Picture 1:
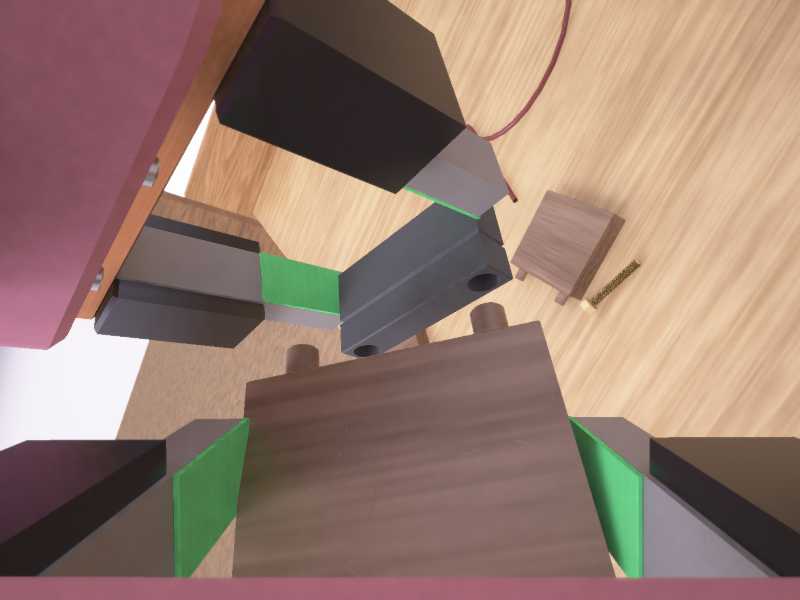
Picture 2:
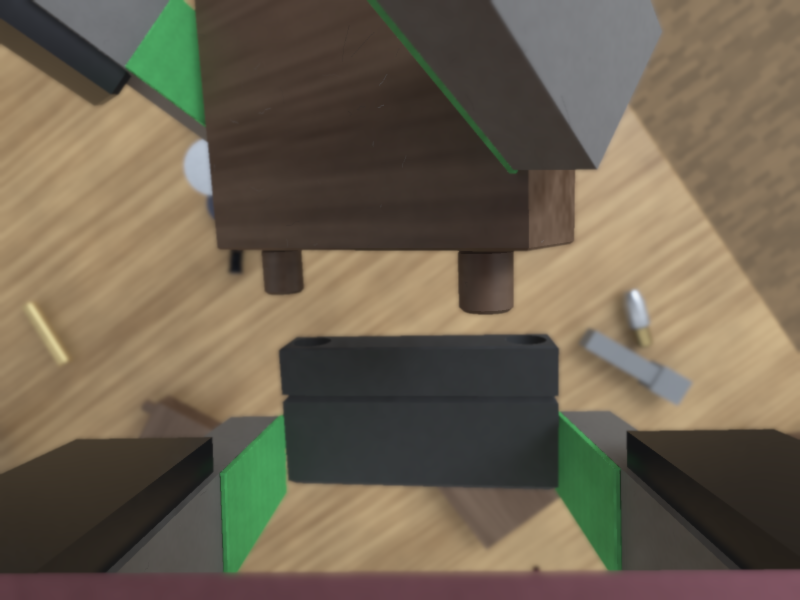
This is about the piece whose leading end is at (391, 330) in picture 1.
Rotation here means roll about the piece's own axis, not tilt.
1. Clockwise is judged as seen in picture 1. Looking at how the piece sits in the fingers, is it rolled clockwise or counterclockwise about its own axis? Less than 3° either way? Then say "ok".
counterclockwise
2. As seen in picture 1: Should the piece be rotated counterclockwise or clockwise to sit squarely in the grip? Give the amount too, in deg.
14° clockwise
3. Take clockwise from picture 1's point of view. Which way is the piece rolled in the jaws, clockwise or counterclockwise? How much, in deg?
14° counterclockwise
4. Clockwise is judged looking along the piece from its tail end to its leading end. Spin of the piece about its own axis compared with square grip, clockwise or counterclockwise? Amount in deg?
14° counterclockwise
